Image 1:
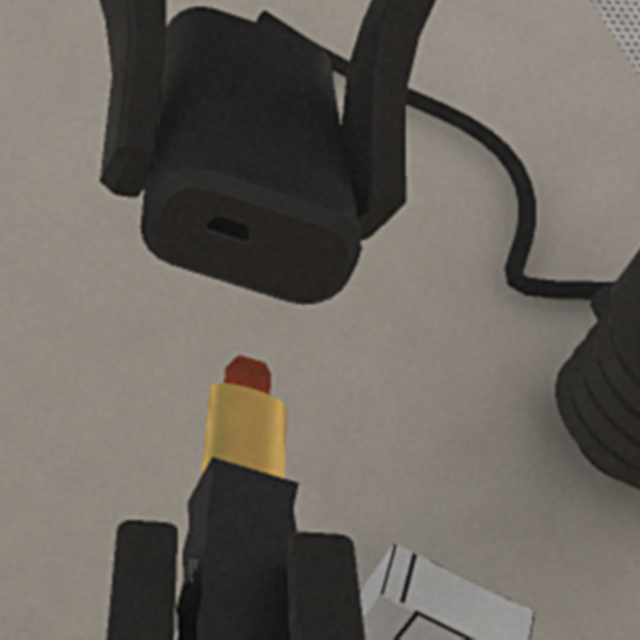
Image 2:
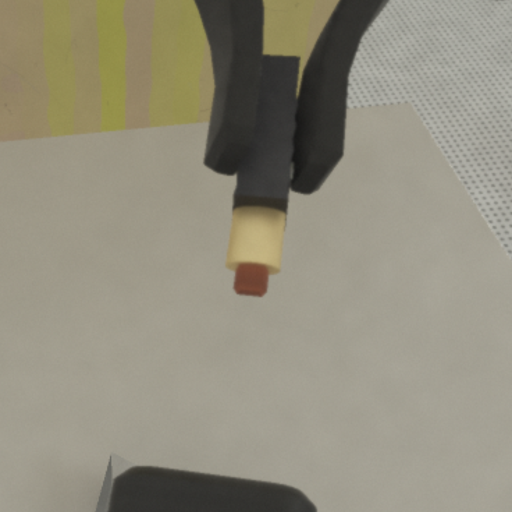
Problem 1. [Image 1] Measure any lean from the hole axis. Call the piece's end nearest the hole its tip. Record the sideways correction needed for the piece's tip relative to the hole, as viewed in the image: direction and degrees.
Left, 4°
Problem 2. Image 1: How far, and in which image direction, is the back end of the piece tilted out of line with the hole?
4° to the left
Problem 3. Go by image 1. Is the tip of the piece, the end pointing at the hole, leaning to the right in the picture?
Yes
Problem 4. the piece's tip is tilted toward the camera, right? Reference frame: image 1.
yes
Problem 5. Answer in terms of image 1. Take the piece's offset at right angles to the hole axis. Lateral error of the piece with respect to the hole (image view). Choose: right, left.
Right
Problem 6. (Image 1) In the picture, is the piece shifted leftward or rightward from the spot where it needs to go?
It's shifted rightward.
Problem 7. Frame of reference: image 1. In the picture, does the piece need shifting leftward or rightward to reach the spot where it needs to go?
It needs shifting leftward.
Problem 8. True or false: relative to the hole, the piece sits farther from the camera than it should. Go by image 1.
False
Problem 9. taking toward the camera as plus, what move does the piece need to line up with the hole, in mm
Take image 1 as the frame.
-1.3 mm
